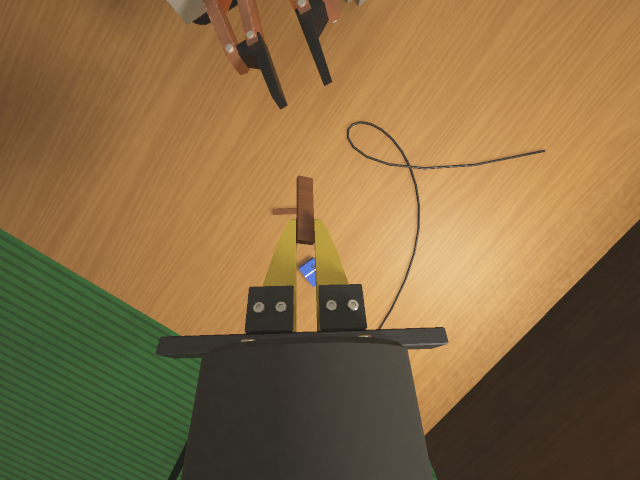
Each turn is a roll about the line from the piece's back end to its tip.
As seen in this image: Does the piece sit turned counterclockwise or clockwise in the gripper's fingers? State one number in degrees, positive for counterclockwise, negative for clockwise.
-16
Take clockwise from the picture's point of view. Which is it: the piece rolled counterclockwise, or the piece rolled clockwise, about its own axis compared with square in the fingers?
Clockwise
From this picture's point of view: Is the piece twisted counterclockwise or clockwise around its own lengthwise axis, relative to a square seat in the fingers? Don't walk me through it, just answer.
Clockwise
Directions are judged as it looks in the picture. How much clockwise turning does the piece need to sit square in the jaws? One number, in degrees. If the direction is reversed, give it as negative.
-16
